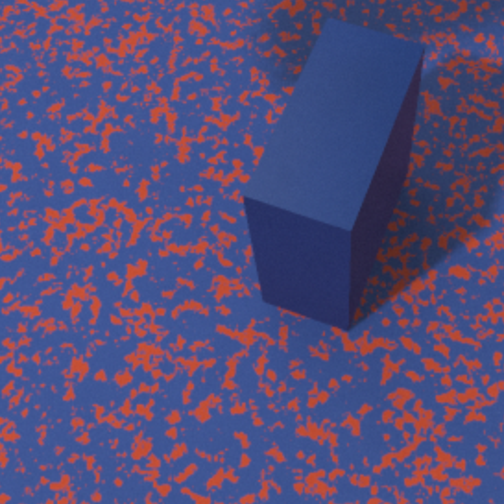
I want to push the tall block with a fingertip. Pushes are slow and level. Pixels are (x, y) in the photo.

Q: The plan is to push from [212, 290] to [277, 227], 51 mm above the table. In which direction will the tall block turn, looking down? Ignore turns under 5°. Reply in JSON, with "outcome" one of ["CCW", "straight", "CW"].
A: {"outcome": "straight"}
